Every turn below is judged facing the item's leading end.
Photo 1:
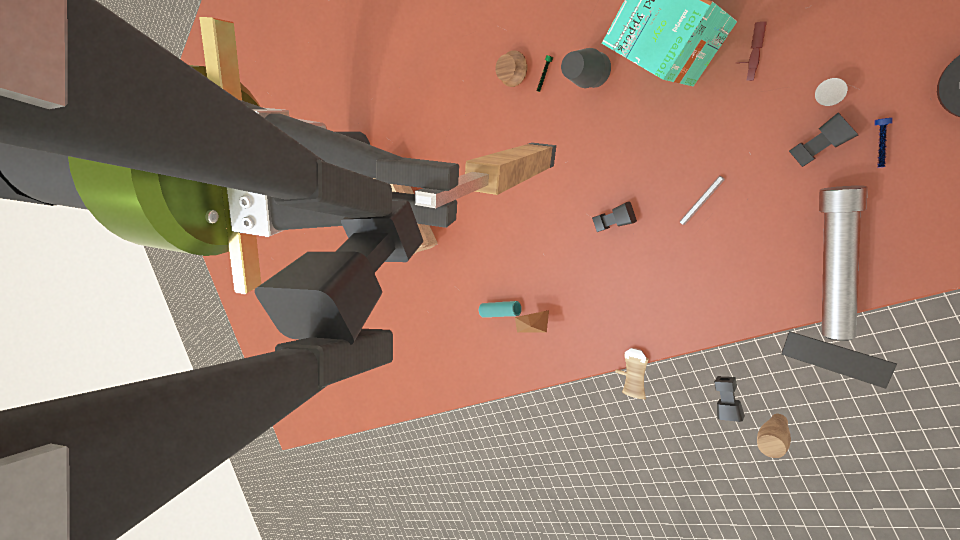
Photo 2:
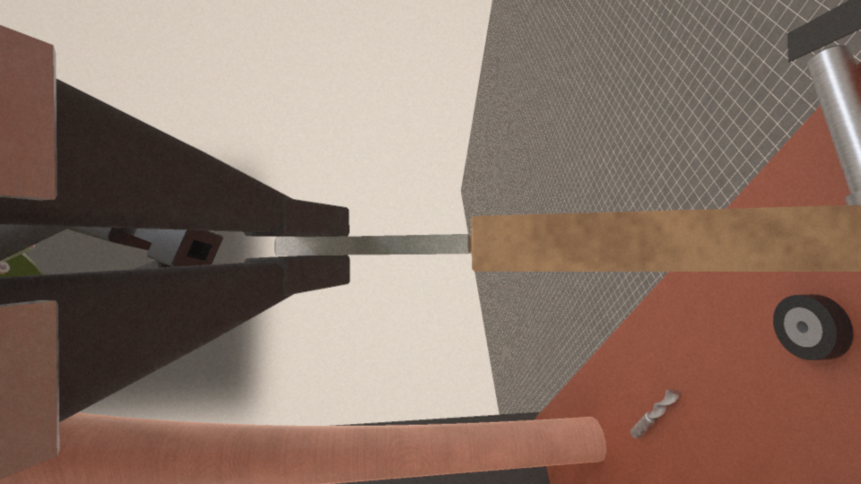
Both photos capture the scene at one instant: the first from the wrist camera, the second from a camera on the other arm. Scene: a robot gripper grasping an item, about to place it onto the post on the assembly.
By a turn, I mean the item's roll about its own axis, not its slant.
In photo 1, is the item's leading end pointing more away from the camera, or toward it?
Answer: Away
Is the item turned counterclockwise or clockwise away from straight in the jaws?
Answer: Counterclockwise
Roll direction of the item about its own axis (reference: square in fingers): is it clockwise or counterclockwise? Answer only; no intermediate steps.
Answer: Counterclockwise
